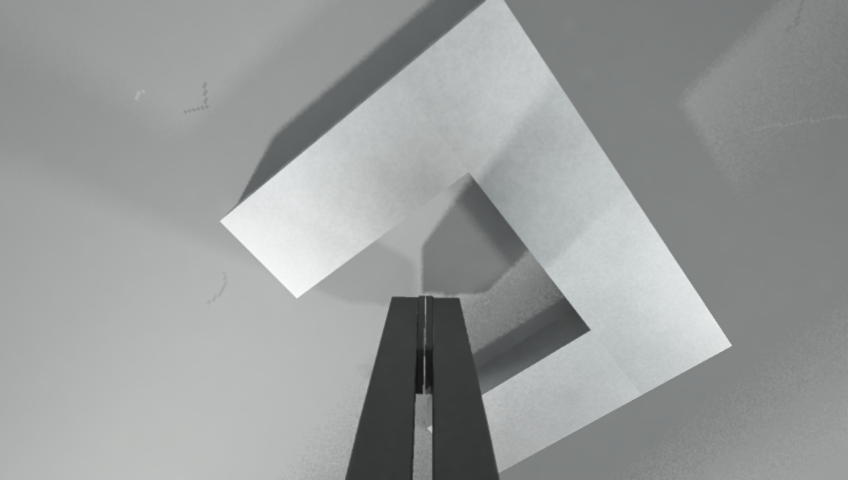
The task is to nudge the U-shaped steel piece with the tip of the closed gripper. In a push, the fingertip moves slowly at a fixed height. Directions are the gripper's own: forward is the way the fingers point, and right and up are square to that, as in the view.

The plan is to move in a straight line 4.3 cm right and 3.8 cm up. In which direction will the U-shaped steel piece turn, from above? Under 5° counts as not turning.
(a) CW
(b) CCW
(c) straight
c
